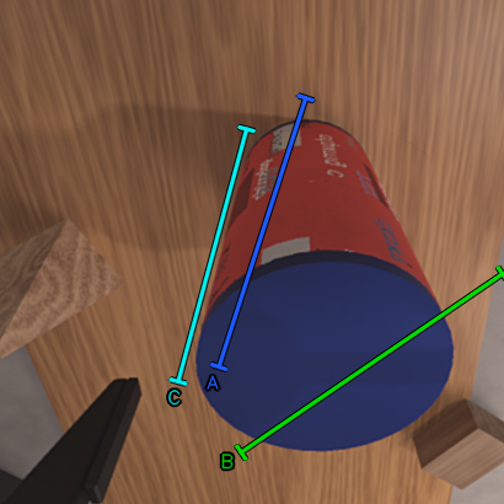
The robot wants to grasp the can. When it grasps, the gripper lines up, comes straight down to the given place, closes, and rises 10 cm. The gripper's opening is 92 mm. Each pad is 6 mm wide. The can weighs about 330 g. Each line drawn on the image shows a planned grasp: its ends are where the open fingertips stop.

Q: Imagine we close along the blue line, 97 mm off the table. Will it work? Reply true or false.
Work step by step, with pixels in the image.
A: Open fingertips: (218, 366) and (305, 98)
Way in: clear.
The fingers overlap it by 25 mm from their tips.
They only catch its edge, so the first finger pushes it aside.
Answer: false
